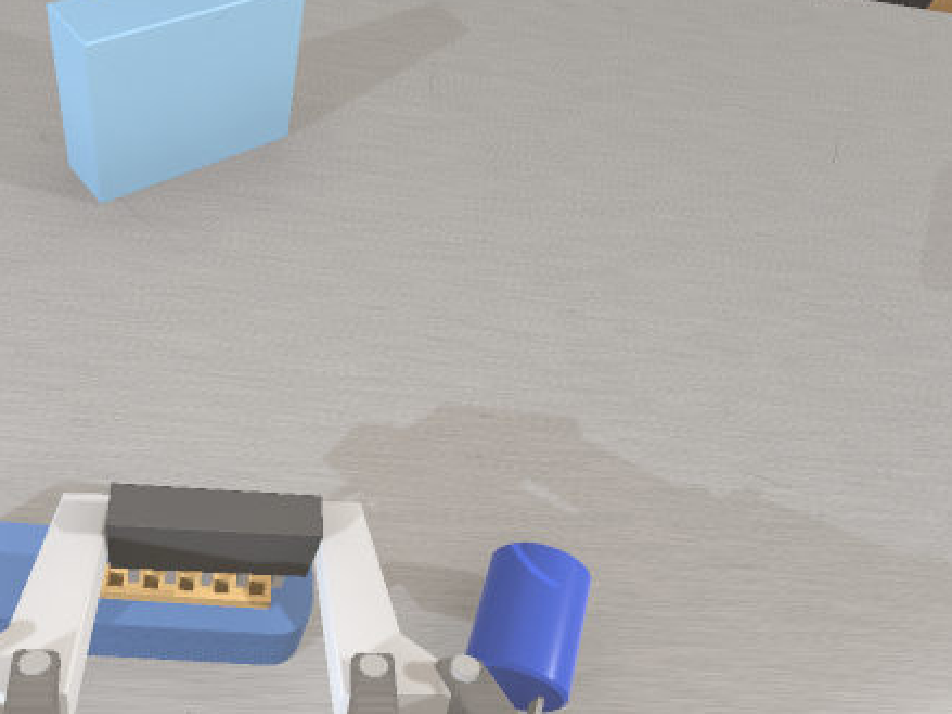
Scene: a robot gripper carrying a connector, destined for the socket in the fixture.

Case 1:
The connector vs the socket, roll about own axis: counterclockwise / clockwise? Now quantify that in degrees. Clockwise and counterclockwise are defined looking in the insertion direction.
counterclockwise, 3 deg

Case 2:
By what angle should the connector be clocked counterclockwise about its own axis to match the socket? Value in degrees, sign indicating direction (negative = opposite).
-3

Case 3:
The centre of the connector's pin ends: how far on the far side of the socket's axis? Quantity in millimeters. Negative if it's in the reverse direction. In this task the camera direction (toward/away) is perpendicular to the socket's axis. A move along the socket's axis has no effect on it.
-0.6

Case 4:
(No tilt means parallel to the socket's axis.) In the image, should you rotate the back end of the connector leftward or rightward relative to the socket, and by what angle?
Leftward, 2°

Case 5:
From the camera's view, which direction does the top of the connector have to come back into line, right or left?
Left

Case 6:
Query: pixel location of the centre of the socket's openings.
(187, 582)

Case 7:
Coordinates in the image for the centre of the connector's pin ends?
(206, 580)

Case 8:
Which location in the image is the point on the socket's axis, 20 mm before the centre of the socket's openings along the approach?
(187, 545)

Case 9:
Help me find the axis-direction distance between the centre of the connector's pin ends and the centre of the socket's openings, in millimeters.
2.9 mm

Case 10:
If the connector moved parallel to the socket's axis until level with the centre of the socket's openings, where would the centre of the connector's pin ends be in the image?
(205, 585)

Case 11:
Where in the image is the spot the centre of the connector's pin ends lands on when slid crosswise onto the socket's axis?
(187, 577)
